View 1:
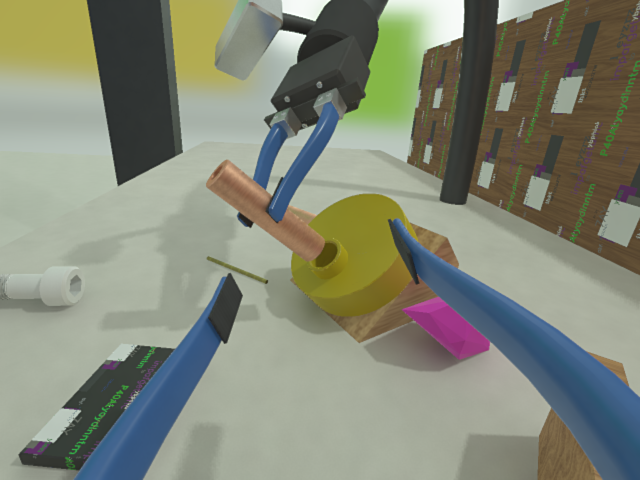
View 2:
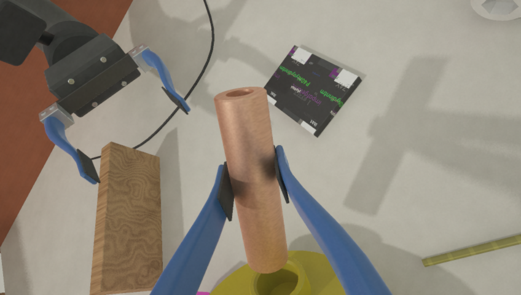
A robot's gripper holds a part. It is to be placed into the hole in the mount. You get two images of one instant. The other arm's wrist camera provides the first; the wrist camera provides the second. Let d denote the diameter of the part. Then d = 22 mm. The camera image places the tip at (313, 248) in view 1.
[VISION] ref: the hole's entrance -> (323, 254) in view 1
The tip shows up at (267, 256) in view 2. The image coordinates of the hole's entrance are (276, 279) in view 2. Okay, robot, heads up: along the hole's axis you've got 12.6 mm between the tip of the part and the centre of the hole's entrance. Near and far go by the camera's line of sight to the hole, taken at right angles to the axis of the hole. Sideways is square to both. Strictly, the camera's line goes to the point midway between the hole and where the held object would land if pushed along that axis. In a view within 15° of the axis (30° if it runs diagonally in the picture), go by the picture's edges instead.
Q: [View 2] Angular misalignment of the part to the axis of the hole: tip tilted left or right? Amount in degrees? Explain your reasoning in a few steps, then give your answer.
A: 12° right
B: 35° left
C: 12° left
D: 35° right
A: Tip at (267, 256)
50 mm back along its center line: (253, 174)
If it were straight, that would be at (232, 180)
The difference has a component of 21.9 px right
At about 2.17 px/mm, that's 21.9 / 2.17 = 10.1 mm
Its rear end leans asin(10.1 / 50) = 12° that way, so its tip points left
Answer: C
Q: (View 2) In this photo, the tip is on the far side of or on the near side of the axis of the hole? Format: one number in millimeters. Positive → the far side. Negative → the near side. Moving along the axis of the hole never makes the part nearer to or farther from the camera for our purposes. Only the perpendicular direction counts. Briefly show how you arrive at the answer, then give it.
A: View 2: tip at (267, 256), hole at (276, 279)
View 1: tip at (313, 248), hole at (323, 254)
Let g be the gap along the axis, d the offset away from view 2's camera, and s the offset to the right in view 2
s ≈ 0.8 mm
In view 2 it looks 11.5 mm out along the axis: 0.69 g + 0.73 d = 11.5
In view 1 it looks 7.6 mm out along the axis: 0.75 g - 0.56 d + 0.35 s = 7.6
Solving: g = 12.6 mm, d = 3.8 mm
Answer: 3.8
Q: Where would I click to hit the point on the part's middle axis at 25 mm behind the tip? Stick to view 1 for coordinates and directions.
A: (290, 230)
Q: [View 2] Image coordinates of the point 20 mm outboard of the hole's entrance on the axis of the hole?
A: (263, 252)
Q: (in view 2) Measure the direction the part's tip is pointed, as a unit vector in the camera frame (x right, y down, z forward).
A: [0.14, 0.91, 0.40]
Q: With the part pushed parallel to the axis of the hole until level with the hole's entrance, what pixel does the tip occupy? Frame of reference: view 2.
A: (275, 273)
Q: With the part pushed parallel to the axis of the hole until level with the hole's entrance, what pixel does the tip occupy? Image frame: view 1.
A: (322, 258)
